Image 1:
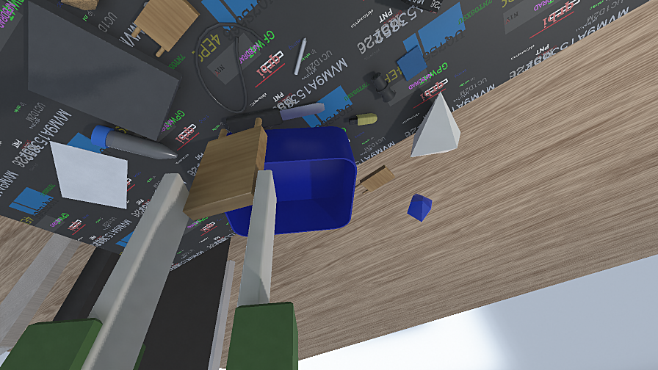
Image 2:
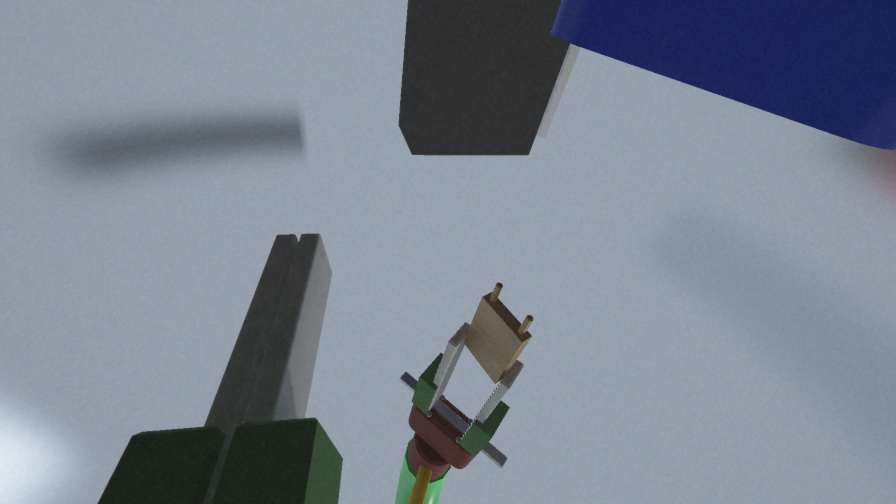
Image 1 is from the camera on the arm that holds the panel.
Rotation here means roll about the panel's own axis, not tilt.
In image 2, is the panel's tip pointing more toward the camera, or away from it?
toward

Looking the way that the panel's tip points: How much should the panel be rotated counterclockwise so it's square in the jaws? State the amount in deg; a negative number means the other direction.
-18

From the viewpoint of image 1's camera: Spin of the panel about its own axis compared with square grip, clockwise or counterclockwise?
counterclockwise

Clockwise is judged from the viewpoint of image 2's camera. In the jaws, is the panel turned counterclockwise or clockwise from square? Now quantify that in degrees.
clockwise, 18 deg

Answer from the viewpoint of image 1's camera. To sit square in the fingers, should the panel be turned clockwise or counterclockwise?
clockwise
